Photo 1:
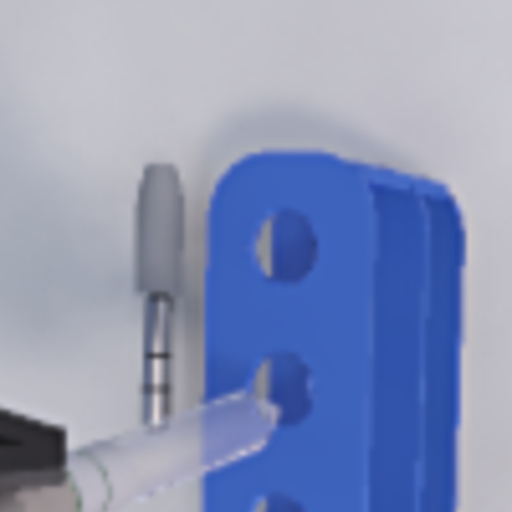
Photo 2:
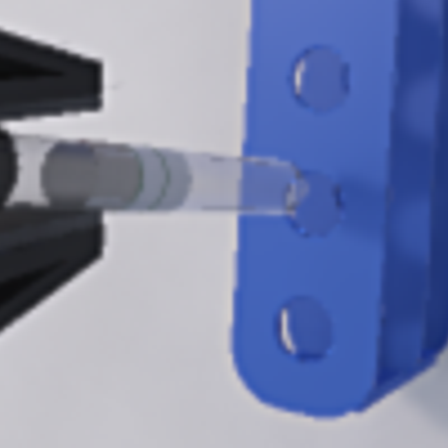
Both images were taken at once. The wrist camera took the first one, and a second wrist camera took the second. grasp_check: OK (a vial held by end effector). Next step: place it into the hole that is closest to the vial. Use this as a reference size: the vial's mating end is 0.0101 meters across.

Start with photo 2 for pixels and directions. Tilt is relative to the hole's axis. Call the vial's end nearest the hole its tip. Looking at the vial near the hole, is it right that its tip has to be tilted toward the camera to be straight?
Yes
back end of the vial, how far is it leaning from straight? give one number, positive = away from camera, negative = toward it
-2.2°
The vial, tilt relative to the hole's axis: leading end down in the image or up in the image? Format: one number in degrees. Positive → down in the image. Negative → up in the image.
7.2
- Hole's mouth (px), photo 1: [280, 390]
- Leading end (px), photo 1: [272, 411]
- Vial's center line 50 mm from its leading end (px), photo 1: [94, 480]
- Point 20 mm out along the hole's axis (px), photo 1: [219, 395]
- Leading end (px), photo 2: [302, 188]
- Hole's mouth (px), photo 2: [312, 204]
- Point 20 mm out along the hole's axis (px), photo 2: [261, 217]
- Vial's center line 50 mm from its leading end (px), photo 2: [152, 179]
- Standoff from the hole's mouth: 3.5 mm
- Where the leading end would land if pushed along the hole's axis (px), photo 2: [311, 186]
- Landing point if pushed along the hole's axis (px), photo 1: [282, 410]
